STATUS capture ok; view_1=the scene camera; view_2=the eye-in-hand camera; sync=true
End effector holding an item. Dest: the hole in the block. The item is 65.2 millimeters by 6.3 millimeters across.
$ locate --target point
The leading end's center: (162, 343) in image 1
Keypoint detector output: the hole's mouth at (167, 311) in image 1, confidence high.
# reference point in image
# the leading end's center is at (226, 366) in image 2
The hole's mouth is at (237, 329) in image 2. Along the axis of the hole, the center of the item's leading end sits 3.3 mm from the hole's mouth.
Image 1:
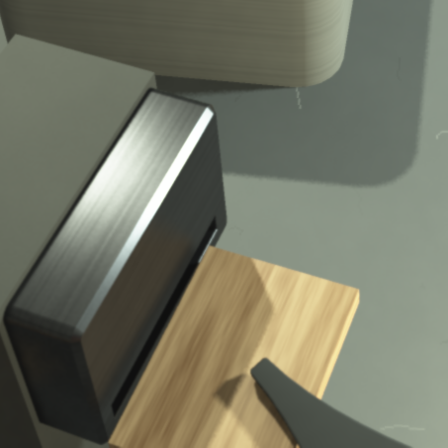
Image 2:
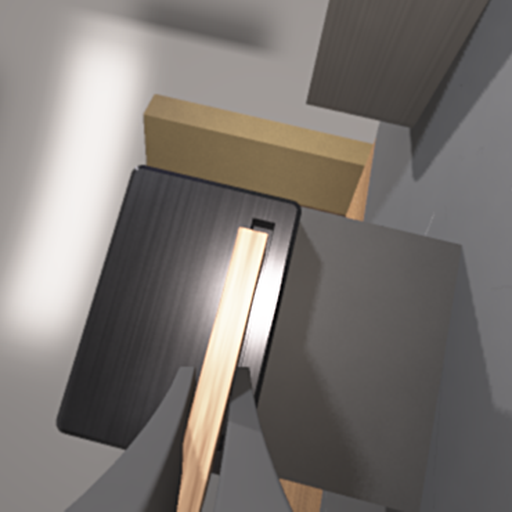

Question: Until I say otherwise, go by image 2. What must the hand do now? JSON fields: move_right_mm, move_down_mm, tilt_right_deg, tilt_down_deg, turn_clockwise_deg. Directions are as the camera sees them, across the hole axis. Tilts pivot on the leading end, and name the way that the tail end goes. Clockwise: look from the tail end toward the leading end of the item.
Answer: {"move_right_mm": 2.8, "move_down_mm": -9.8, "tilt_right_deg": 0, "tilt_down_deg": 1, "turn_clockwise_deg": 0}
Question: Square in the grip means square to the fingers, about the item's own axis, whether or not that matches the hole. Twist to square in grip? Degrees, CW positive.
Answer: -14°
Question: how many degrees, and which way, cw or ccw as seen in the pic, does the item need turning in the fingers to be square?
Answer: 14° ccw
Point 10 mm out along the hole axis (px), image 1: (200, 322)
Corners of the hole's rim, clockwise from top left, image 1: (215, 215), (217, 229), (114, 418), (111, 405)
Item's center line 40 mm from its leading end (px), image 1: (300, 387)
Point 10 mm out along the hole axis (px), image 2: (235, 331)
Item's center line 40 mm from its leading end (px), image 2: (215, 384)
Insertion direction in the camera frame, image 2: [0.00, 0.22, 0.98]
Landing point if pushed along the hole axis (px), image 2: (227, 364)
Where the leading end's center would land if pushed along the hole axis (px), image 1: (151, 340)
